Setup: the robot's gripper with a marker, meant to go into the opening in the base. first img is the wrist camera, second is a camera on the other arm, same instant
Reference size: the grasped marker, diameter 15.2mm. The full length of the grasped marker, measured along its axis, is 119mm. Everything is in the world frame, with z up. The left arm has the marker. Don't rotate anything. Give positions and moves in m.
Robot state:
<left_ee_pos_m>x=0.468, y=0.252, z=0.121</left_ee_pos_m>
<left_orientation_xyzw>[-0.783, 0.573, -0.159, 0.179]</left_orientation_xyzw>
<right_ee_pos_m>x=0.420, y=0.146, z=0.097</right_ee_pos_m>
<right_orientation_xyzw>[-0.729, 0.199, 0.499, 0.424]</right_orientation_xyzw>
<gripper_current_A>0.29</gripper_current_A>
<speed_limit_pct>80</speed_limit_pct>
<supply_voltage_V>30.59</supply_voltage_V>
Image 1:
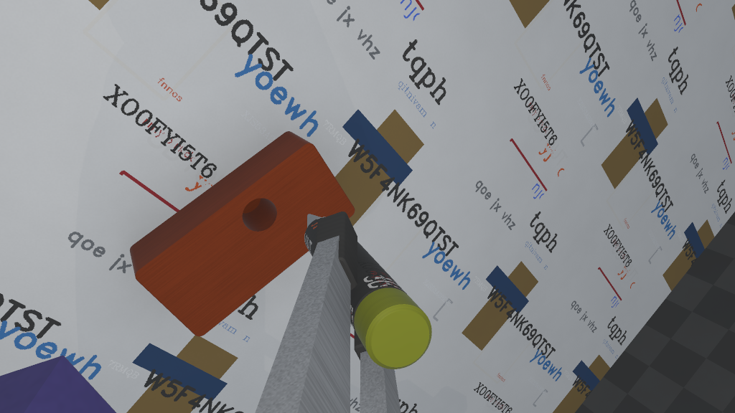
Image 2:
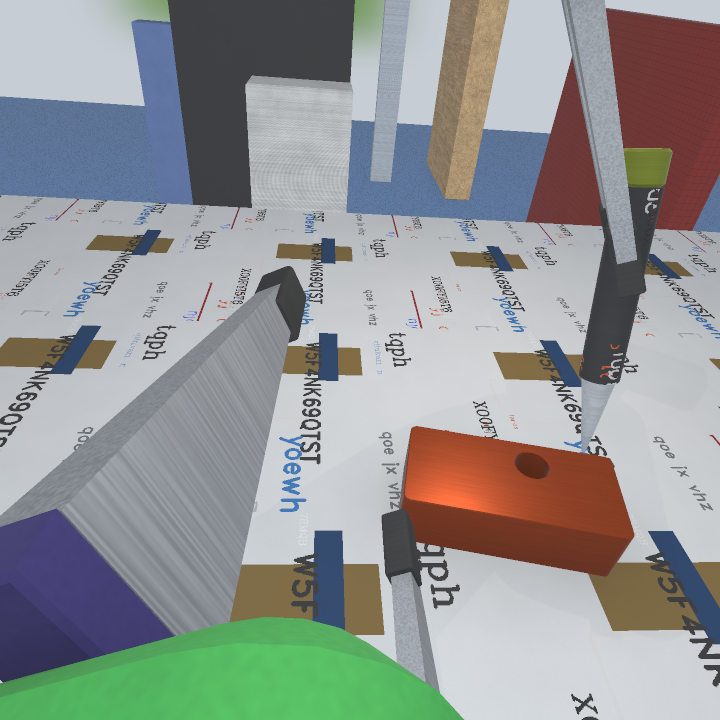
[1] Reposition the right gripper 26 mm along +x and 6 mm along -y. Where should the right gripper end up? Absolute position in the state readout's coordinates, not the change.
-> x=0.446, y=0.140, z=0.097

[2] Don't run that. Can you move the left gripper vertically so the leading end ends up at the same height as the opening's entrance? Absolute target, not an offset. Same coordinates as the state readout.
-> x=0.468, y=0.252, z=0.102
